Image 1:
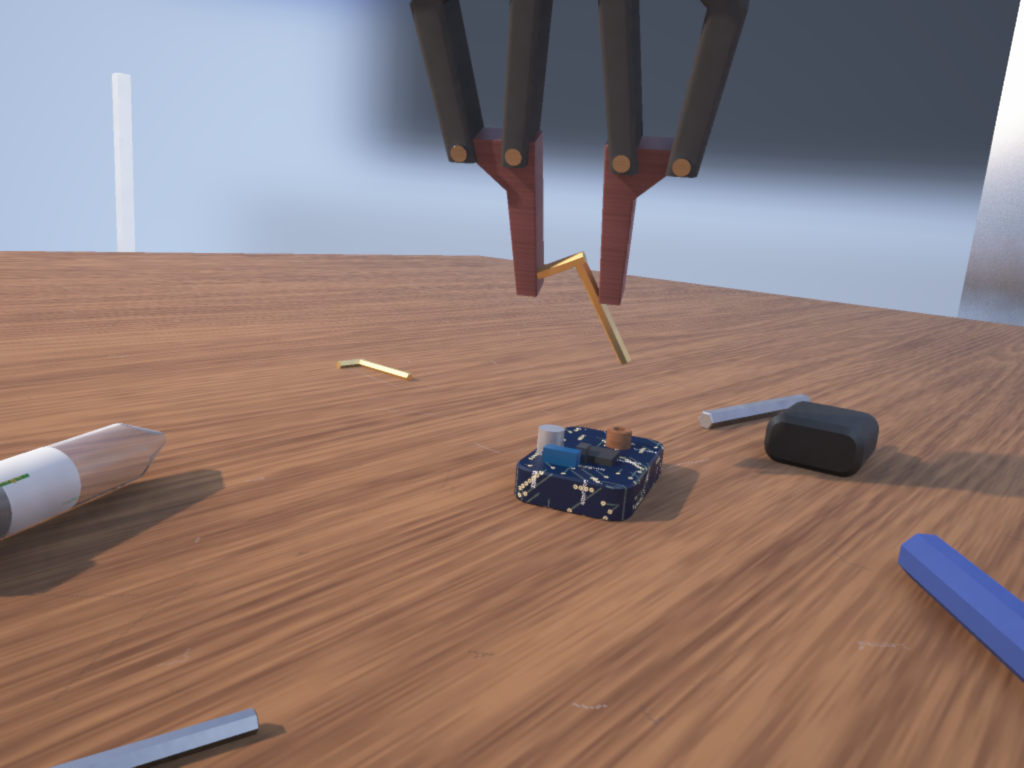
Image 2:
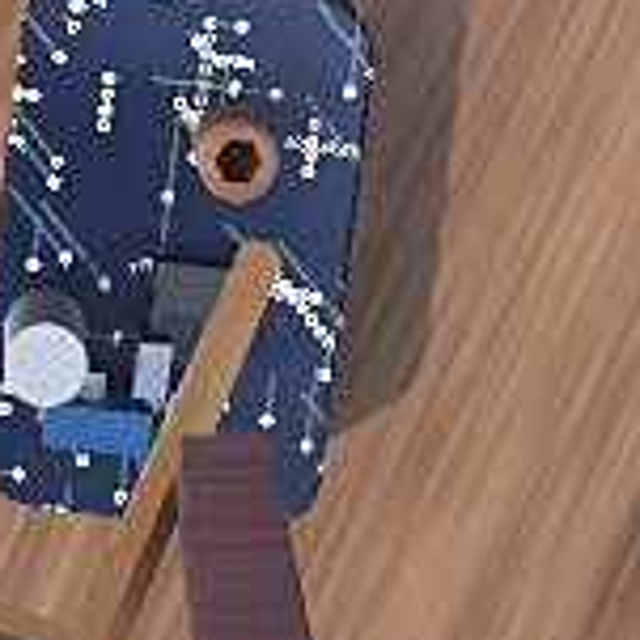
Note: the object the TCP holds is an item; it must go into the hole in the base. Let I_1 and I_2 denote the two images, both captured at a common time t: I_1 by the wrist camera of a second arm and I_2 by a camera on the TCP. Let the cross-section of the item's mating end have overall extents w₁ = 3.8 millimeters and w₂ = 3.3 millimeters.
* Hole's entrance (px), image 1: (619, 429)
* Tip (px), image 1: (625, 361)
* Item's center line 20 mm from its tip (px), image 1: (600, 308)
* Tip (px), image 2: (261, 255)
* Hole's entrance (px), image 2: (238, 161)
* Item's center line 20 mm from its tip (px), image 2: (177, 453)
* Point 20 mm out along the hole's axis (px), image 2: (265, 245)
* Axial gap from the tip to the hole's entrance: 0.0215 m
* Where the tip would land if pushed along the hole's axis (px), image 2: (232, 163)
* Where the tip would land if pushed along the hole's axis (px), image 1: (617, 429)

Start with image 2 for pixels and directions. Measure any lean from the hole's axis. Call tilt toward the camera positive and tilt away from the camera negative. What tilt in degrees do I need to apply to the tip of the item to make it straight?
-16.3°

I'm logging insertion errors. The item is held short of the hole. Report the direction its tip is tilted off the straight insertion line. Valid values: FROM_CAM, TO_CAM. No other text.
TO_CAM

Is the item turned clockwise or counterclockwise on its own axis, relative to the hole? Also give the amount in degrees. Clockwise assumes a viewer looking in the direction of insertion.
7.5 degrees counterclockwise

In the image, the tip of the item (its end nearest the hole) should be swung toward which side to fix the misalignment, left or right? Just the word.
left
